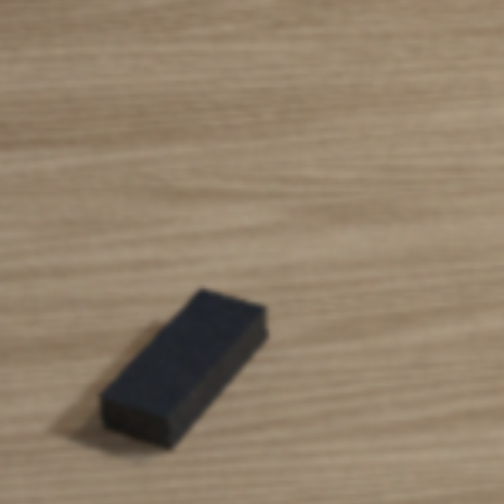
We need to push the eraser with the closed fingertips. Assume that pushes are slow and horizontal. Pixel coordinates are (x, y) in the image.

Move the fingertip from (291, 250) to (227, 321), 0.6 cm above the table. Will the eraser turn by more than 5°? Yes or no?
No
